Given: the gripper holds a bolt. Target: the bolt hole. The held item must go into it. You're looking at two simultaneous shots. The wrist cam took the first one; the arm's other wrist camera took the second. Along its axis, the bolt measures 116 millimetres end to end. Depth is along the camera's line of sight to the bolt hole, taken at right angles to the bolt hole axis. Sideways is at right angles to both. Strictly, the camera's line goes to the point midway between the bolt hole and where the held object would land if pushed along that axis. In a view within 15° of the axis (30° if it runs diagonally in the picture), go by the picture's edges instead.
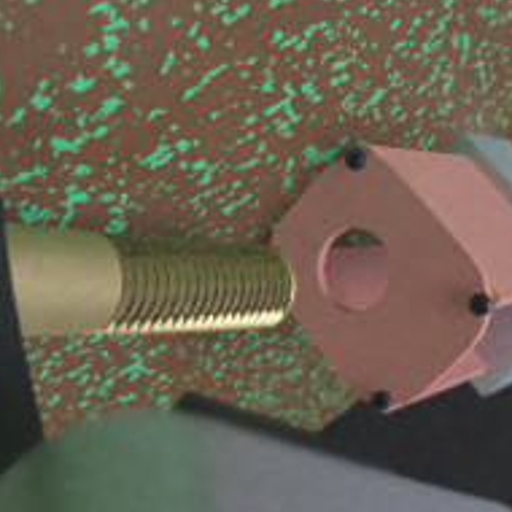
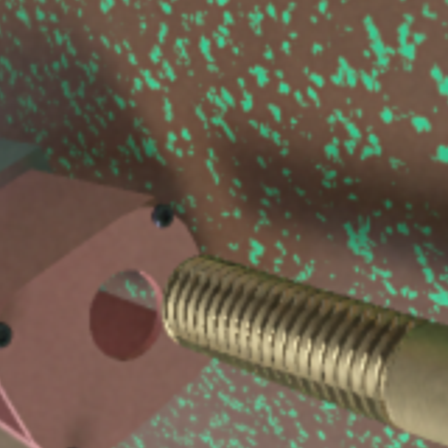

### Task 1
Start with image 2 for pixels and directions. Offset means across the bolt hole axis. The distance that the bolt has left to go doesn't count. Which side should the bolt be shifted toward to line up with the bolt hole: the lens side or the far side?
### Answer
the far side
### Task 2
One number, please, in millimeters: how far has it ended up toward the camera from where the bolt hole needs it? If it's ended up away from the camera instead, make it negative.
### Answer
+3.9 mm
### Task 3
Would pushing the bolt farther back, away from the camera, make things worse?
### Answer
No
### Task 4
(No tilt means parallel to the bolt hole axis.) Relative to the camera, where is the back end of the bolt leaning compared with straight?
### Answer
Away from the camera
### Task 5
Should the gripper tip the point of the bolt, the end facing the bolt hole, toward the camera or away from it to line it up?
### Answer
Away from it
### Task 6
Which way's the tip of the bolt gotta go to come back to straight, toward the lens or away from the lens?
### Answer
Away
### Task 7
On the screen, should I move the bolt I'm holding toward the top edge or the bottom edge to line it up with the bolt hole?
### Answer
bottom
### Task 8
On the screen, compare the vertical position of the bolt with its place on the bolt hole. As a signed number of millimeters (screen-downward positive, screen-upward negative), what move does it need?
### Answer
+8.2 mm
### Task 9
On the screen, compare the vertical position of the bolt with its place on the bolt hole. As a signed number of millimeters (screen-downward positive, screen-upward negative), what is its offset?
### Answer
-8.2 mm
